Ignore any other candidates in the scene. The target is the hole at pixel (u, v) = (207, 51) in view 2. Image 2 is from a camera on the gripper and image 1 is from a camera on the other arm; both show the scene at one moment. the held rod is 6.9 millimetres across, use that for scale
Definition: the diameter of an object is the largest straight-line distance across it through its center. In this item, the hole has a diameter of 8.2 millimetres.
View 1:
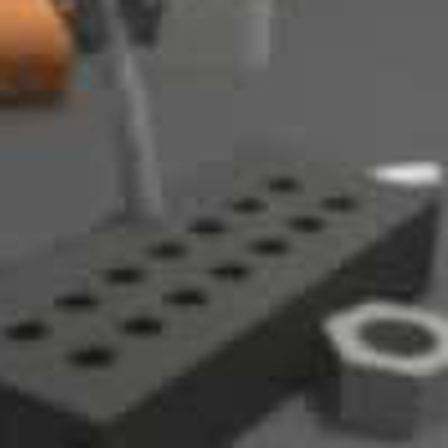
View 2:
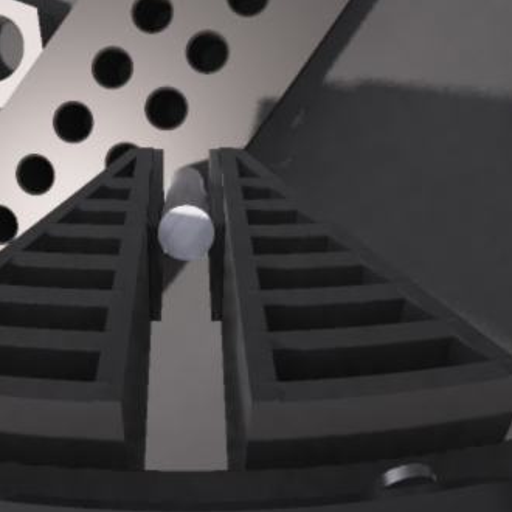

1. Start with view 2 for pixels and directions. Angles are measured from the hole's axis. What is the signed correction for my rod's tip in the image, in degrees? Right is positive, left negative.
9°
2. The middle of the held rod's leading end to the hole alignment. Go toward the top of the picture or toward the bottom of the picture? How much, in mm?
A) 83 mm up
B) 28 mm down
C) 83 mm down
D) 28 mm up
D
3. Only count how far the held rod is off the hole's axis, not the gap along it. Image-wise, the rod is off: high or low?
Low
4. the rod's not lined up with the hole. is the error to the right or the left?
to the left
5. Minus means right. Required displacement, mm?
-4 mm
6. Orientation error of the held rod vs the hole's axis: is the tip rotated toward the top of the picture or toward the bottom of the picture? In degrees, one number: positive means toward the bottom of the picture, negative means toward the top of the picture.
-1
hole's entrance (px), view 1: (122, 273)
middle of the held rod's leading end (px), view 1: (143, 213)
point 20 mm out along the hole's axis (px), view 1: (124, 176)
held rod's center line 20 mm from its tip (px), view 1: (129, 122)
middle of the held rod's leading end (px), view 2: (186, 182)
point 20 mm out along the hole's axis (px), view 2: (193, 41)
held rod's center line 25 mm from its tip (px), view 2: (186, 197)
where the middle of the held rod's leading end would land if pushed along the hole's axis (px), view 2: (186, 182)
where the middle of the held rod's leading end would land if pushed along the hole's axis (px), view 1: (143, 216)
